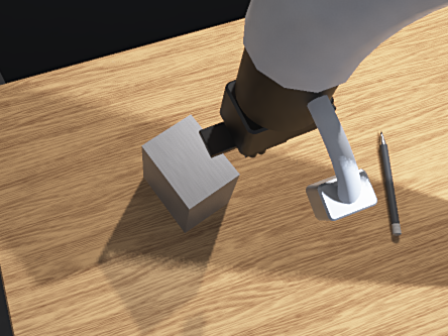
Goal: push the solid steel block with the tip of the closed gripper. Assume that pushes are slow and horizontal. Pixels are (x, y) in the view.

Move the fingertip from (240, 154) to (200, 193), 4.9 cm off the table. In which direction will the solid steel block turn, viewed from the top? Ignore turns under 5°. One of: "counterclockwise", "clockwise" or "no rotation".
clockwise
